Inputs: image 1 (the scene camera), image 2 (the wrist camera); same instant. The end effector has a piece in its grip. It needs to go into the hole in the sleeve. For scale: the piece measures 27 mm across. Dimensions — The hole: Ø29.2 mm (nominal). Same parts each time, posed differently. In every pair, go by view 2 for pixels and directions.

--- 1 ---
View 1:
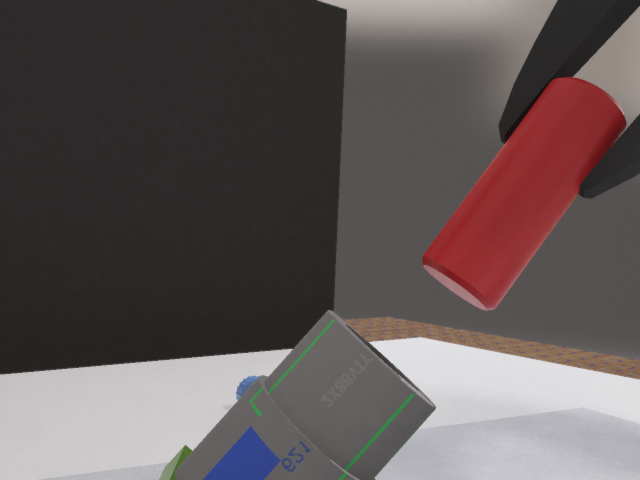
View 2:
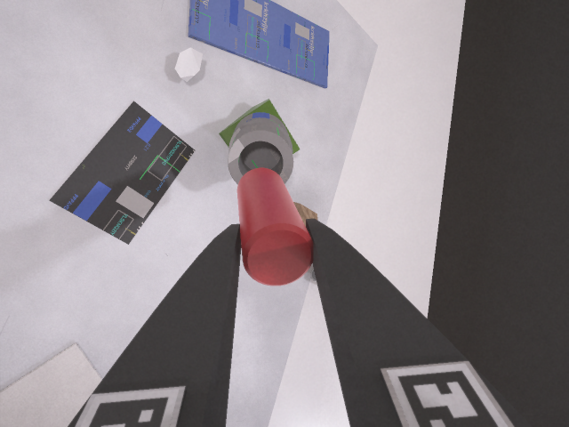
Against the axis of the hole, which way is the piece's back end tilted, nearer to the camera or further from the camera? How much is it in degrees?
1° nearer

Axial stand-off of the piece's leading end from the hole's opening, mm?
30.4 mm

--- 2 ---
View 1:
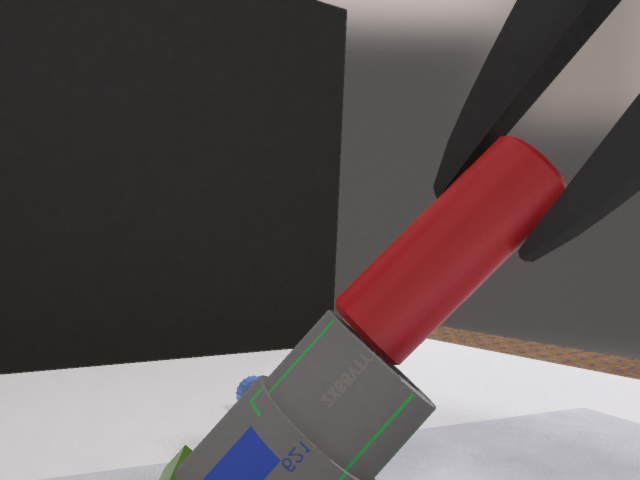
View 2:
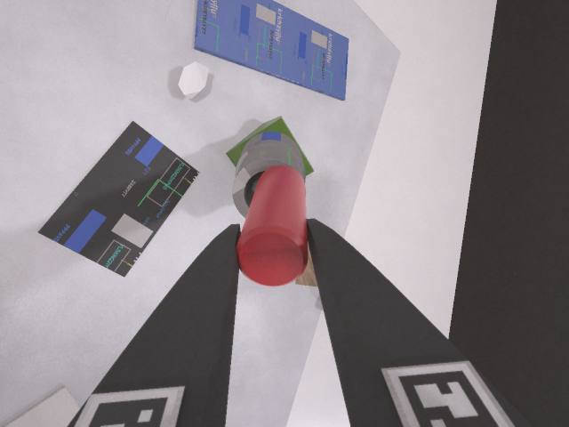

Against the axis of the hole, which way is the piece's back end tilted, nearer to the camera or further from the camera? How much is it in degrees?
1° further

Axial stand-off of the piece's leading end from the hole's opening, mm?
0.9 mm

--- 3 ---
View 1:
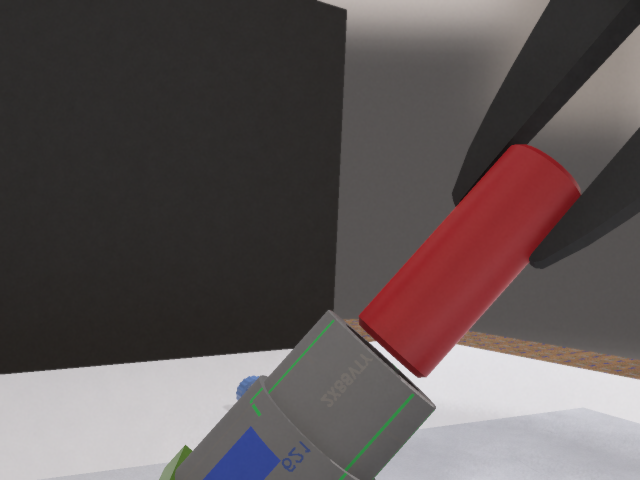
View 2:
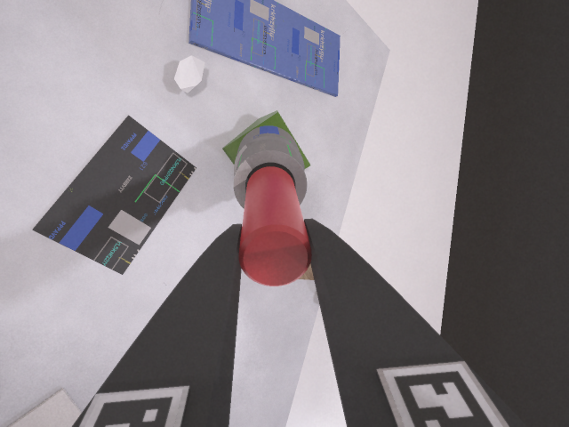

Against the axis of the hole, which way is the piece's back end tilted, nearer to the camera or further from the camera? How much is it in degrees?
0°

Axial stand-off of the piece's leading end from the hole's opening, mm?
2.6 mm

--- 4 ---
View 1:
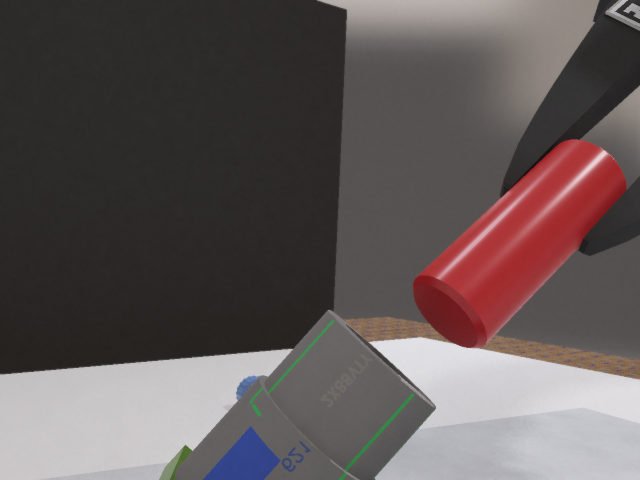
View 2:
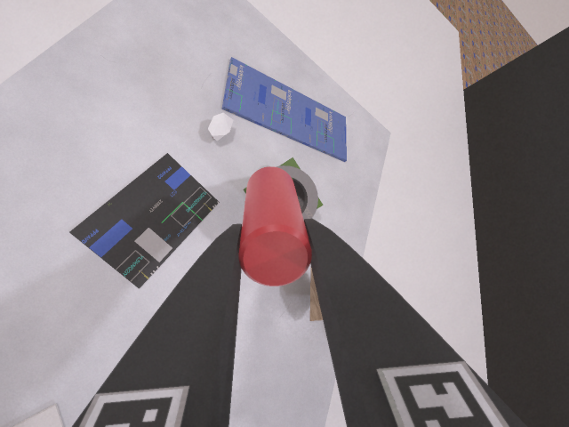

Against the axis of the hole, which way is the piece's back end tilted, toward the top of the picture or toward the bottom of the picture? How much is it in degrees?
21° down

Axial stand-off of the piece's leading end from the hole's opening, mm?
20.9 mm
